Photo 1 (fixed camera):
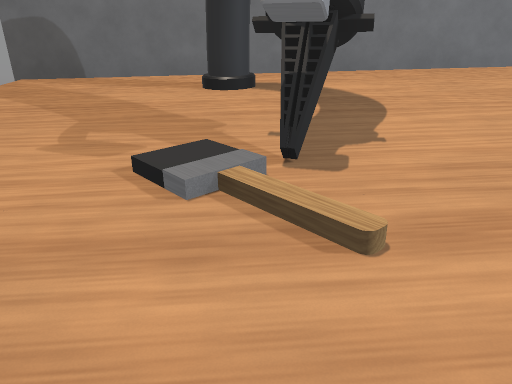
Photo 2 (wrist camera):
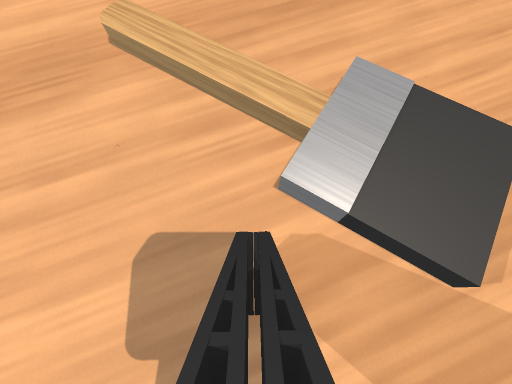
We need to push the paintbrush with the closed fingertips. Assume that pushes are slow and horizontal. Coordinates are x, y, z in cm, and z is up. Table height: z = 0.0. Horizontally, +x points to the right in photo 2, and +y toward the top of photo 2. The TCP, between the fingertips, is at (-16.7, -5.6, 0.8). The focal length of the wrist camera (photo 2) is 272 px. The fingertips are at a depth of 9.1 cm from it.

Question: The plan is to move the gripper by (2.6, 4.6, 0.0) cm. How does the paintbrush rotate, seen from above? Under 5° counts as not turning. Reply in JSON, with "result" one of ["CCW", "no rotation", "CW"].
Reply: {"result": "no rotation"}

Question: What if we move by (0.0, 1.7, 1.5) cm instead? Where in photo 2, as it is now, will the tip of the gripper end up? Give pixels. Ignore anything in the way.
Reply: (253, 190)

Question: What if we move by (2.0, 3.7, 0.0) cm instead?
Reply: (306, 156)

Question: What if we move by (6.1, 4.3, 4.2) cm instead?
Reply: (500, 55)
